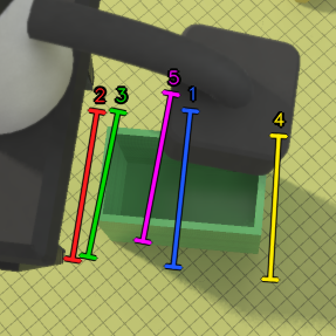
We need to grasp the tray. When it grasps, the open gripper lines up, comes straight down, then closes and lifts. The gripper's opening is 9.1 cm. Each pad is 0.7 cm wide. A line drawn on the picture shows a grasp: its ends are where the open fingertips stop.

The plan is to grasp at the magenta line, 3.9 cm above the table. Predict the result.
It's held firmly, and lifts cleanly.
